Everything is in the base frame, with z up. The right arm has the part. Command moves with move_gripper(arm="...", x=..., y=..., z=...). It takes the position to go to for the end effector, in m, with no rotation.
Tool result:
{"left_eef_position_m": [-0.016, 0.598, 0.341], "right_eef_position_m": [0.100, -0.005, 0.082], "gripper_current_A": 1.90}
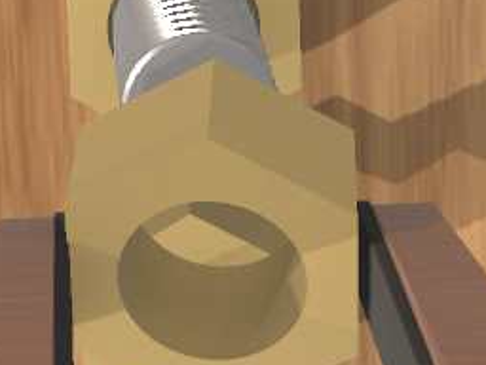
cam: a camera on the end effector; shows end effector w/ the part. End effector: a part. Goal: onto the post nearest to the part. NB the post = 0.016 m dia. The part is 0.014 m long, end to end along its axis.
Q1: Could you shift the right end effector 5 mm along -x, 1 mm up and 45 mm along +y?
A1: move_gripper(arm="right", x=0.095, y=0.040, z=0.083)
